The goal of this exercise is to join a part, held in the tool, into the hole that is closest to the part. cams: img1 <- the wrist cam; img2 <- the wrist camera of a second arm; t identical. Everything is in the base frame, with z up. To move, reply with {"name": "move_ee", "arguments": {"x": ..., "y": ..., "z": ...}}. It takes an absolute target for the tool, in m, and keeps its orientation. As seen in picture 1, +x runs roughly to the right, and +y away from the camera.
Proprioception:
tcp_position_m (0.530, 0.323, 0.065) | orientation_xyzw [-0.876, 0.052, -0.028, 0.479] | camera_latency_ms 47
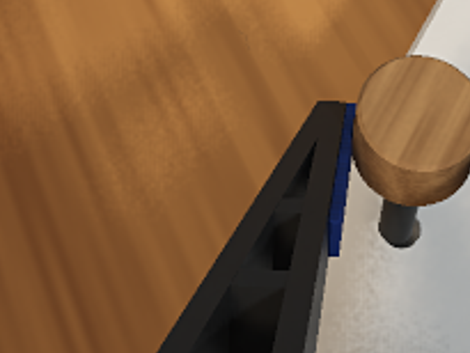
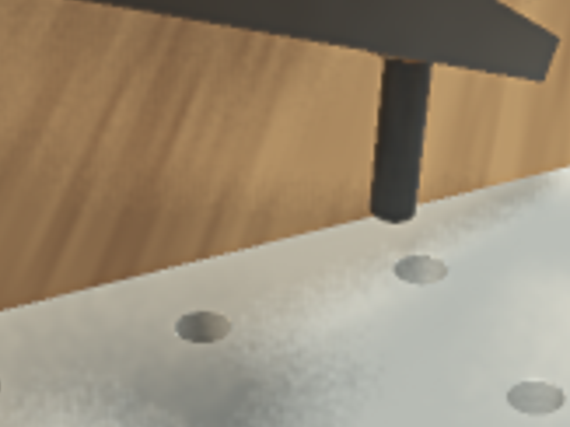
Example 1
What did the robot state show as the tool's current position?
(0.530, 0.323, 0.065)
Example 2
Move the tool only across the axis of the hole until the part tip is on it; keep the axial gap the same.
{"name": "move_ee", "arguments": {"x": 0.531, "y": 0.327, "z": 0.065}}
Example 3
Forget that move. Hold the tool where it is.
{"name": "move_ee", "arguments": {"x": 0.530, "y": 0.323, "z": 0.065}}
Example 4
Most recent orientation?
[-0.876, 0.052, -0.028, 0.479]
